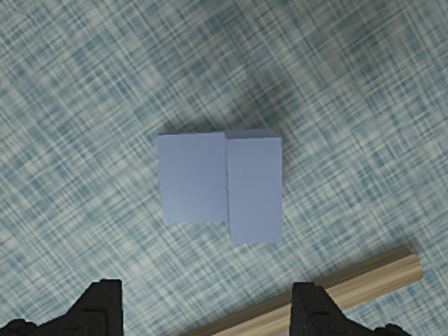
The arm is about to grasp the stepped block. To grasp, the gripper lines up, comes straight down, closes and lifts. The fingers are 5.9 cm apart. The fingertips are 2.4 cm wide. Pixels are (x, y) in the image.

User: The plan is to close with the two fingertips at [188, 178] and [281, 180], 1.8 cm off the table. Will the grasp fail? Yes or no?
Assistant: No
